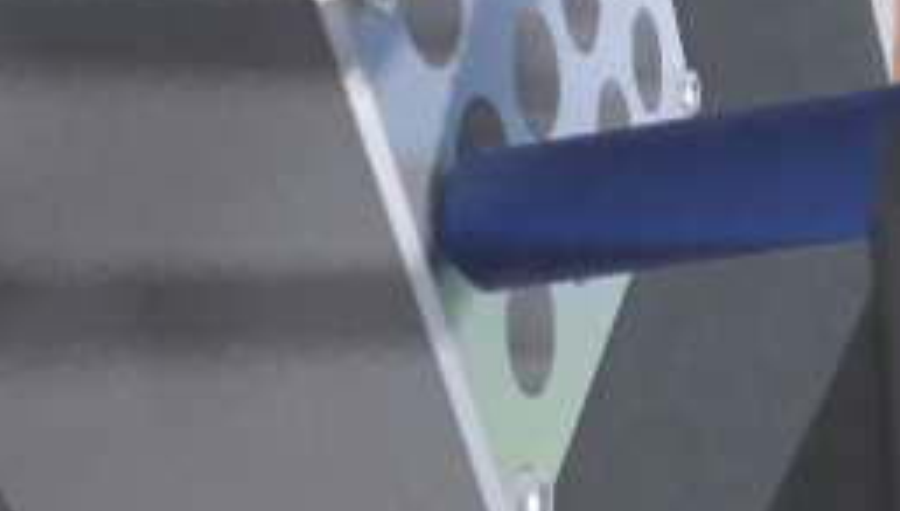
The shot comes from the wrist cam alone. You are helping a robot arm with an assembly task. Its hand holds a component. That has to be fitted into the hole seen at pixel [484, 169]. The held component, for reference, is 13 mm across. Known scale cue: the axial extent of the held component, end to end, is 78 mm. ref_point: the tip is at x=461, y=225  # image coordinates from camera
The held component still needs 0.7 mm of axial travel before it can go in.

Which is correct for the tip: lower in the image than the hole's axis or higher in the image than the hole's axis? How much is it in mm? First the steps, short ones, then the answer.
Tip at x=461, y=225, hole at x=484, y=169
Gap along the axis ≈ 0.7 mm
Pushed straight in, it lands at x=454, y=226
Its miss has a component of 54.9 px toward the bottom of the picture
Scale that way ≈ 10.72 px/mm
Offset = 54.9 / 10.72 = 5.1 mm
Final answer: 5.1 mm lower
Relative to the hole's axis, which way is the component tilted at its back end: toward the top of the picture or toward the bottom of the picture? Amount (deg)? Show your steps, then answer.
Tip at x=461, y=225
30 mm back along its center line: x=777, y=177
If it were straight, that would be at x=787, y=205
The difference has a component of 29.4 px toward the top of the picture
At about 11.29 px/mm, that's 29.4 / 11.29 = 2.6 mm
Its back end leans asin(2.6 / 30) = 5° that way, so its tip points toward the bottom of the picture
Final answer: 5° up
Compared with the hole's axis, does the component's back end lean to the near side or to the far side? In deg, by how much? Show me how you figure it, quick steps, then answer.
If it were straight, the component would be seen about 68° from end-on
It's seen about 63° from end-on
Its back end leans 68 - 63 = 5° to the near side, so its tip points to the far side
Final answer: 5° to the near side
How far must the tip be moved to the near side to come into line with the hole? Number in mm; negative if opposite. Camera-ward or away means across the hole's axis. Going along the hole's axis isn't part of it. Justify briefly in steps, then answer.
Tip at x=461, y=225, hole at x=484, y=169
Gap along the axis ≈ 0.7 mm
Pushed straight in, it lands at x=454, y=226
Its miss has a component of 34.1 px to the near side
Scale that way ≈ 4.15 px/mm
Offset = 34.1 / 4.15 = 8.2 mm
Final answer: -8.2
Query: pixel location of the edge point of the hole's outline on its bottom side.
x=489, y=243
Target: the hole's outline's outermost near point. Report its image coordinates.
x=455, y=169
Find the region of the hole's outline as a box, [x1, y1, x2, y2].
[455, 95, 512, 243]
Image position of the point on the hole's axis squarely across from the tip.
x=492, y=168
